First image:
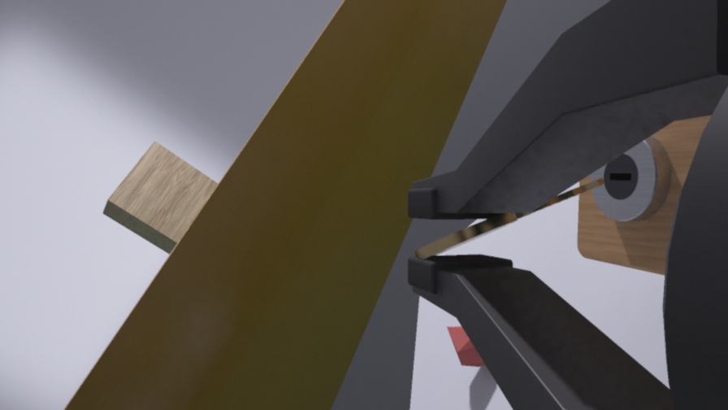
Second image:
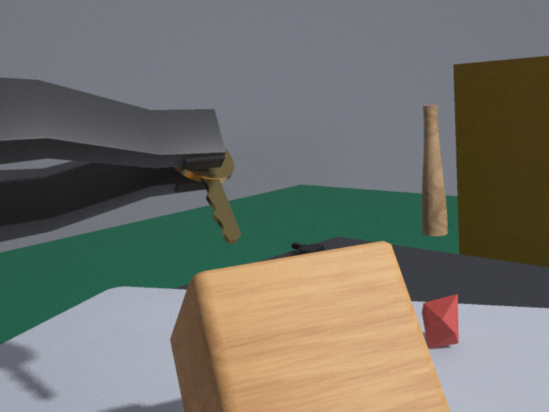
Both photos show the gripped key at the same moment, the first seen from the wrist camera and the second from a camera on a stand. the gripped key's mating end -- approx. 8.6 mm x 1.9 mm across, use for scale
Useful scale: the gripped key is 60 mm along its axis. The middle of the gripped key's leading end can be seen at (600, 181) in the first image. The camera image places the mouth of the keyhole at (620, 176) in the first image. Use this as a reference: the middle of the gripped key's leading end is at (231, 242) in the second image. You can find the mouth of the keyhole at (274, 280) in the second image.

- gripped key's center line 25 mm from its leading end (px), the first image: (529, 210)
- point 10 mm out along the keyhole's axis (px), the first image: (594, 176)
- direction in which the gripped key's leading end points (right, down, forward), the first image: [0.90, -0.33, 0.28]
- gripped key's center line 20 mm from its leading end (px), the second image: (217, 202)
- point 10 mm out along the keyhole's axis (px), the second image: (267, 253)
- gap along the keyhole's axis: 17.1 mm
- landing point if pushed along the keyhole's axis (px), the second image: (243, 287)
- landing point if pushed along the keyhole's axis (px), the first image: (647, 182)
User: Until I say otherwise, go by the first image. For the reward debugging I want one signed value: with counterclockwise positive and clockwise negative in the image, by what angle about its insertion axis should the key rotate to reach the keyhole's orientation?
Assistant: -18°
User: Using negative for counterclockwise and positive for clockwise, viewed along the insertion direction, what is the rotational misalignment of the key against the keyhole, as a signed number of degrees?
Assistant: -18°
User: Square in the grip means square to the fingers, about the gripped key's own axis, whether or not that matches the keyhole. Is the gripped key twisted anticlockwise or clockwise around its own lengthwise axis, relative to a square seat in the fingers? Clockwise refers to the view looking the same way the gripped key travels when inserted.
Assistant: anticlockwise
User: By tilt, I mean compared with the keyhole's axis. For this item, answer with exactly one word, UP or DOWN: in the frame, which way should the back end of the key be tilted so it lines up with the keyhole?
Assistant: UP
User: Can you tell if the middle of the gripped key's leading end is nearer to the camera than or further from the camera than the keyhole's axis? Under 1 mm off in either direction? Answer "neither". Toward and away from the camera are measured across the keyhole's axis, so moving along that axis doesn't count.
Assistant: nearer
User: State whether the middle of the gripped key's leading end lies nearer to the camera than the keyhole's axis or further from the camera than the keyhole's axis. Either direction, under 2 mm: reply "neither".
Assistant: nearer
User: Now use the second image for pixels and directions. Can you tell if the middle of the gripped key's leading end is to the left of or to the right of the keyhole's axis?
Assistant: left
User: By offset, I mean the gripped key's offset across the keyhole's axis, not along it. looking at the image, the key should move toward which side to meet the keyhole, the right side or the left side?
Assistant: the right side
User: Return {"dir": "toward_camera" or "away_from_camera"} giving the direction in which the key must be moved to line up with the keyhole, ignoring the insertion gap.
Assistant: {"dir": "away_from_camera"}
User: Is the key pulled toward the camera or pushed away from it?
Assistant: pulled
